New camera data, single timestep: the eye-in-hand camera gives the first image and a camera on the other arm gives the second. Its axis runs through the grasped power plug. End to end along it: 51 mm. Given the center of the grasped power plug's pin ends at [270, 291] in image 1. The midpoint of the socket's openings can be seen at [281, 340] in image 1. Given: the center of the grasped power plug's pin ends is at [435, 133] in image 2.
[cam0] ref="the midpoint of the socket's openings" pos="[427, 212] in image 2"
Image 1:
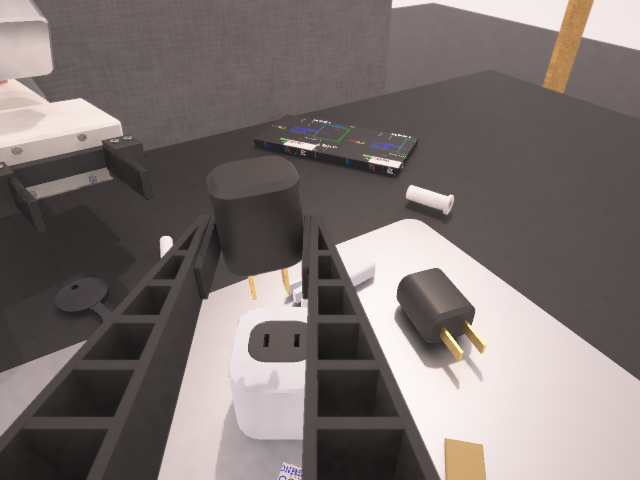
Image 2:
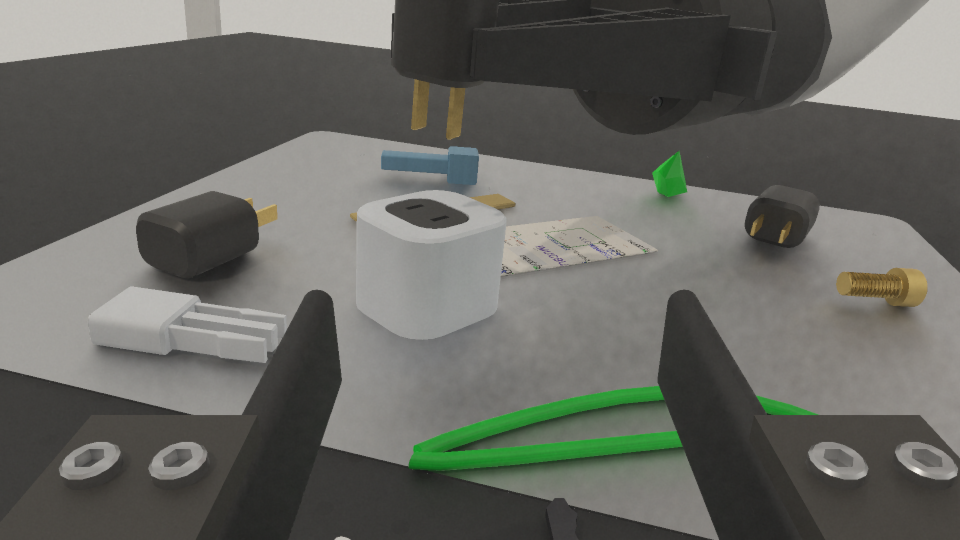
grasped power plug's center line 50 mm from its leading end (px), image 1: [252, 175]
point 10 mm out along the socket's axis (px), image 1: [280, 324]
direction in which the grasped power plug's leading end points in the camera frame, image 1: [0.04, 0.79, 0.61]
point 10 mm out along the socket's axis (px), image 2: [428, 183]
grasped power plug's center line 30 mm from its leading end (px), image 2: [444, 32]
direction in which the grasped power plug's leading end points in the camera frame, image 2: [-0.12, 0.89, 0.44]
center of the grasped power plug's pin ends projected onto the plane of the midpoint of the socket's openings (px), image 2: [430, 215]
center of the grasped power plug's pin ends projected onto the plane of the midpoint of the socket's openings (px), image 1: [274, 338]
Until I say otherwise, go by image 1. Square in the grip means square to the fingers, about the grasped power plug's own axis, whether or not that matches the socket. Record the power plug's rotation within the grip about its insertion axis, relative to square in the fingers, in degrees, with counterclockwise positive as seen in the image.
+16°
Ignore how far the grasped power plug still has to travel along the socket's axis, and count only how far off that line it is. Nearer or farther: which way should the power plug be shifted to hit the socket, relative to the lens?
Nearer
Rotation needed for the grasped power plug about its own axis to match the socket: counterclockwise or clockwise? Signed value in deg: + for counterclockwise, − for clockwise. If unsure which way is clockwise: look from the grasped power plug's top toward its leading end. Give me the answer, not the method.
-16
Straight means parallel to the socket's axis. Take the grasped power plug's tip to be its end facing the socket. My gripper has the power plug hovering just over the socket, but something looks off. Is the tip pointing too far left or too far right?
Too far right.
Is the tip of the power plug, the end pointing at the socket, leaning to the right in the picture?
Yes
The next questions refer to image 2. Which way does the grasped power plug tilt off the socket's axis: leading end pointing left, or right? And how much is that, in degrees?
left, 2°
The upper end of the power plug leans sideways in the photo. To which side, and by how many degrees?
Right, 2°
